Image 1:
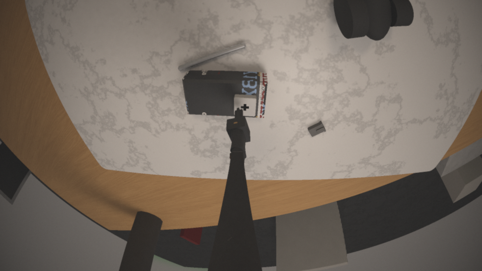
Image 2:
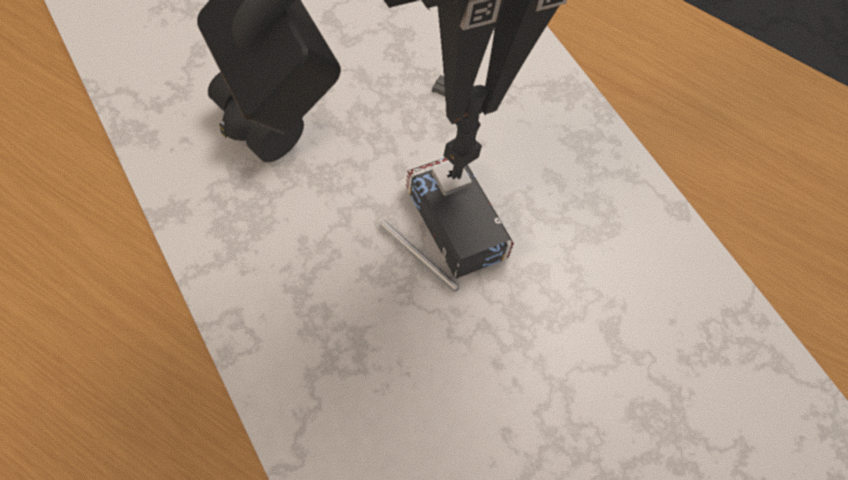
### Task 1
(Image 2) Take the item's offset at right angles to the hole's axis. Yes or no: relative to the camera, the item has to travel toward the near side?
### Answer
No
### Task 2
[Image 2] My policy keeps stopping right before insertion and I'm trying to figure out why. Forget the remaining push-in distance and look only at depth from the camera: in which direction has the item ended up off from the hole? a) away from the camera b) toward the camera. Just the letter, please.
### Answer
b
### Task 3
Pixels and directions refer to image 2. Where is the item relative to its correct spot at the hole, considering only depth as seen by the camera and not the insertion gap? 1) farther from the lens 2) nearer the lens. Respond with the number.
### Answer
2
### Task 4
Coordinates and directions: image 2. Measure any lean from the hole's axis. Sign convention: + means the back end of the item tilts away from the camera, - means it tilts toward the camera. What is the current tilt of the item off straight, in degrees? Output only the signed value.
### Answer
+6
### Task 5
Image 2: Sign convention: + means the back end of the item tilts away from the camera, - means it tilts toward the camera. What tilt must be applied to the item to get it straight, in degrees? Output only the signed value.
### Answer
-6
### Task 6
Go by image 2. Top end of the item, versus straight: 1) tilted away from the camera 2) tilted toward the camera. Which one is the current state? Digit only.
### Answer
1
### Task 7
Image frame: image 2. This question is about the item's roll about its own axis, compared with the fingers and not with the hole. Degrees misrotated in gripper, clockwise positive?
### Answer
-15°
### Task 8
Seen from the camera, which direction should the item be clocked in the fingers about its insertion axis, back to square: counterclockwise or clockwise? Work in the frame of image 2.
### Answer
clockwise
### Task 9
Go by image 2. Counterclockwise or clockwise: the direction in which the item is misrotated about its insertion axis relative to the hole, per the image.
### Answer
counterclockwise
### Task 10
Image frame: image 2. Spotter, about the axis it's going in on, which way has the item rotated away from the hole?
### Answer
Counterclockwise
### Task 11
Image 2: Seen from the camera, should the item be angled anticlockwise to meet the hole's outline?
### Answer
No
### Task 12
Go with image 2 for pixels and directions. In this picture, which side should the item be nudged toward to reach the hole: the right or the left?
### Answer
It should be nudged toward the left.
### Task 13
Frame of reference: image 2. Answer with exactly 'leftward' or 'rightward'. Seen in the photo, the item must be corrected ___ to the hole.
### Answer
leftward
